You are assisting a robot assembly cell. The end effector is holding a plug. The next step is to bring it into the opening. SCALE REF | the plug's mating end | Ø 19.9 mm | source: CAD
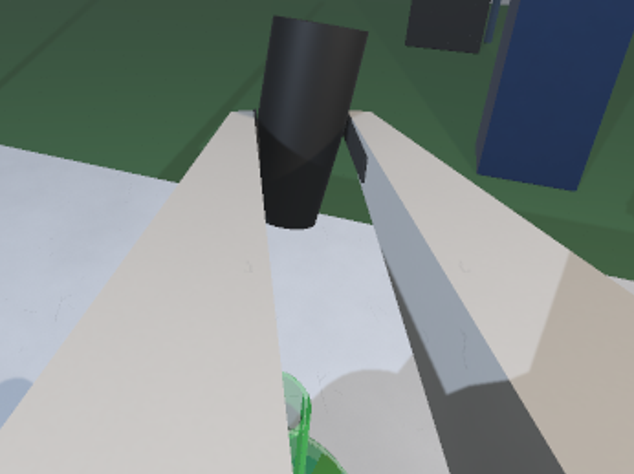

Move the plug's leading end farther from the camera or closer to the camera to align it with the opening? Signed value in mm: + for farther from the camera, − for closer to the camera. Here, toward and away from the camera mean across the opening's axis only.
1.4
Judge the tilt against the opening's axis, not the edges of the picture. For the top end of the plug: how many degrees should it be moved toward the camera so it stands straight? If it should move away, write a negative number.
+15°
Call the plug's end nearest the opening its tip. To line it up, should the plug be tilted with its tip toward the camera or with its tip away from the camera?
Tilt it 15° with its tip away from the camera.
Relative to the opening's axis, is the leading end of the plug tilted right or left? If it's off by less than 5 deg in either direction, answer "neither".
left
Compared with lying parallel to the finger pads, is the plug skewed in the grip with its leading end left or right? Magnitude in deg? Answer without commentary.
9 deg left
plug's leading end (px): (281, 214)
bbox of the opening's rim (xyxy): [237, 373, 305, 435]
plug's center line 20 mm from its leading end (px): (298, 134)
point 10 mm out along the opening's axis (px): (272, 380)
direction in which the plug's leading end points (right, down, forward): [-0.16, 0.96, 0.23]
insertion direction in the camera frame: [0.00, 0.88, 0.47]
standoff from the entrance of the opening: 71.0 mm
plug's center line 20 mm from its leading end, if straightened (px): (285, 141)
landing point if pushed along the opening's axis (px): (271, 406)
